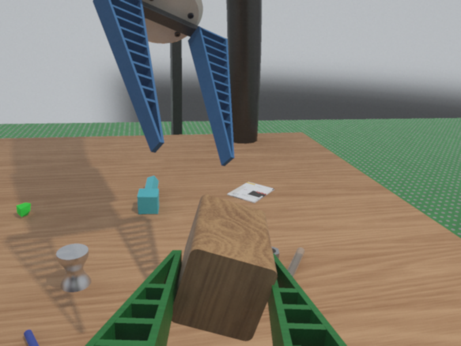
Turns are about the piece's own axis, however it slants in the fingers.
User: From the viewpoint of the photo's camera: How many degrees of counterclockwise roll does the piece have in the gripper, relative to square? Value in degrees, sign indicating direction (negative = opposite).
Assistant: -15
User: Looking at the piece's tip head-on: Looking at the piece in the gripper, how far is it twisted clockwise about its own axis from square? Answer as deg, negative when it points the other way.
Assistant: -15
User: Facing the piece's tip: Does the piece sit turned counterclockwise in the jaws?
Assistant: yes
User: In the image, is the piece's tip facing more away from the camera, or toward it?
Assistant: away
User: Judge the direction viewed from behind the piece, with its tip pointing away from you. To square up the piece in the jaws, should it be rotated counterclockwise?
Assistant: yes
